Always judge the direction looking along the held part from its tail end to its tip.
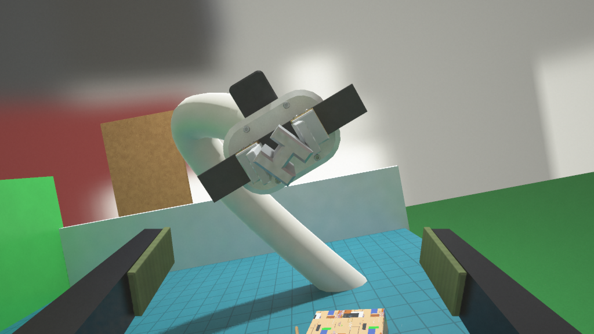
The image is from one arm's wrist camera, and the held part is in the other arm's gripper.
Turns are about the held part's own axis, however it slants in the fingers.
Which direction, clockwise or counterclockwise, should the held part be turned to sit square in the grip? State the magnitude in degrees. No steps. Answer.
23 deg counterclockwise
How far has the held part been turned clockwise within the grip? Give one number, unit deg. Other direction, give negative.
23
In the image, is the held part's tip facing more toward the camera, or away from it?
Toward
